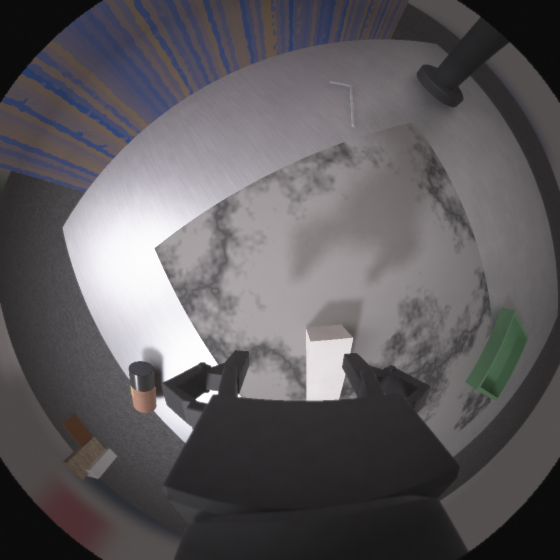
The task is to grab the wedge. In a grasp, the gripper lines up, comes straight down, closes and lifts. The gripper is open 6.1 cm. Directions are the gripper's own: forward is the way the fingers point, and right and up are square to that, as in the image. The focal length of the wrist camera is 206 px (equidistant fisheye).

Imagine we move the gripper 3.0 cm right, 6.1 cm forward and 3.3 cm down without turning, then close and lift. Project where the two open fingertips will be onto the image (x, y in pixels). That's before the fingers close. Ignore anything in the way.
(290, 362) and (351, 361)

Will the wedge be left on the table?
No.

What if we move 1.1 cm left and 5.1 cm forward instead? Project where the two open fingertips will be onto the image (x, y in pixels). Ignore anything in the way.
(246, 332) and (316, 335)

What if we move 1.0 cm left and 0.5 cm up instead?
(234, 350) and (329, 354)

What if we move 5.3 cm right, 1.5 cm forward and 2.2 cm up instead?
(329, 322) and (404, 321)
